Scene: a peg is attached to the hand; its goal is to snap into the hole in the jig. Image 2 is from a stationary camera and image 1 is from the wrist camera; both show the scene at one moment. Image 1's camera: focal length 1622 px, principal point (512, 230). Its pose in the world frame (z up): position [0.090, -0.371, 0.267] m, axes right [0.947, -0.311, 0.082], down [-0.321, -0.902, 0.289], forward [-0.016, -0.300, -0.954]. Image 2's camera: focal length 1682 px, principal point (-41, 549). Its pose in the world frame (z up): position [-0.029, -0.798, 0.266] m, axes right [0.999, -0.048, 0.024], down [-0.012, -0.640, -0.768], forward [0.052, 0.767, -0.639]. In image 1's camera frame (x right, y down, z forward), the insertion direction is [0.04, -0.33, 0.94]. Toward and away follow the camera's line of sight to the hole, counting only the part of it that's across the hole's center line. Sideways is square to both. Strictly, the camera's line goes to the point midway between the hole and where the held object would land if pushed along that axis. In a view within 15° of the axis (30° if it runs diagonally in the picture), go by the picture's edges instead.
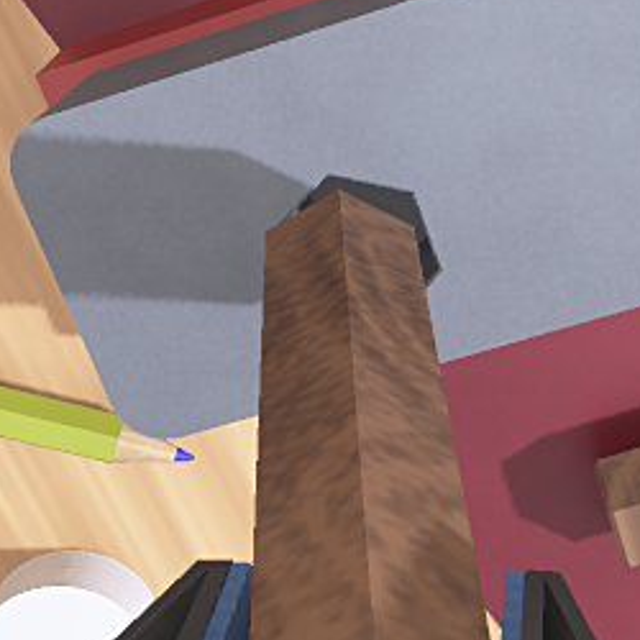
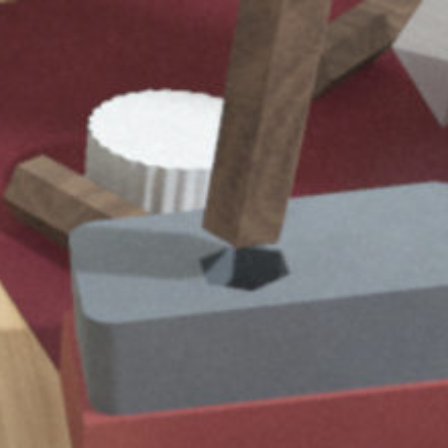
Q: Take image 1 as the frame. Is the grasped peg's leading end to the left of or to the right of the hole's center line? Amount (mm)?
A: 1.3 mm left
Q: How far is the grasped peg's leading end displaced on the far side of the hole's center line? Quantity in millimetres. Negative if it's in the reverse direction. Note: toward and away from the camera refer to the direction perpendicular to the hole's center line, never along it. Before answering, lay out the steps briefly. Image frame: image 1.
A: Image 1: tip at (340, 265), hole at (355, 253)
Image 2: tip at (242, 225), hole at (243, 266)
Let g be the gap along the axis, d the offset away from image 1's camera, and s the offset to the right in image 1
s ≈ -1.3 mm
In image 1 it looks 2.2 mm out along the axis: 0.36 g + 0.93 d + 0.01 s = 2.2
In image 2 it looks 9.8 mm out along the axis: 0.86 g - 0.45 d - 0.25 s = 9.8
Solving: g = 10.2 mm, d = -1.6 mm
Answer: -1.6
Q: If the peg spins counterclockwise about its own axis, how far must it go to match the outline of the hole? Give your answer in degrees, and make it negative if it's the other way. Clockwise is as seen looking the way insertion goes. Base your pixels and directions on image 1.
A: 19
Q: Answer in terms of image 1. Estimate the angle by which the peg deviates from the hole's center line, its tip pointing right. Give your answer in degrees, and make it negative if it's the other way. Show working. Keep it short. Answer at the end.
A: Tip at (340, 265)
50 mm back along its center line: (354, 457)
If it were straight, that would be at (272, 436)
The difference has a component of 83.7 px right
At about 9.77 px/mm, that's 83.7 / 9.77 = 8.6 mm
Its tail end leans asin(8.6 / 50) = 10° that way, so its tip points left
Answer: -10
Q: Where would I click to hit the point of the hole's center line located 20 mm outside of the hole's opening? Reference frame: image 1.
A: (335, 307)
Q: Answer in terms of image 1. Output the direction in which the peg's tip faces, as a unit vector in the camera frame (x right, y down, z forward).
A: [-0.13, -0.37, 0.92]
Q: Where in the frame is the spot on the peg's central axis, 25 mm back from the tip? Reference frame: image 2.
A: (259, 137)
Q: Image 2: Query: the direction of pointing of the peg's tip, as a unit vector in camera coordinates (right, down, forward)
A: [-0.04, 0.70, 0.71]
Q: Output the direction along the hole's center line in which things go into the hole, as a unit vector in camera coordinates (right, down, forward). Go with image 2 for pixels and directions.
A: [0.10, 0.76, 0.64]
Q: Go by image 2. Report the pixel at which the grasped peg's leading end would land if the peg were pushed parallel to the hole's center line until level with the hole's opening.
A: (242, 262)
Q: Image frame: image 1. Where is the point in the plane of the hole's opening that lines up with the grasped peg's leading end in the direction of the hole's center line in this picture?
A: (351, 239)
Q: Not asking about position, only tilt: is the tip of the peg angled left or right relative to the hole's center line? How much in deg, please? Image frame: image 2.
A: 9° left
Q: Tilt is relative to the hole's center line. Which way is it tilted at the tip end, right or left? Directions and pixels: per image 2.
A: left
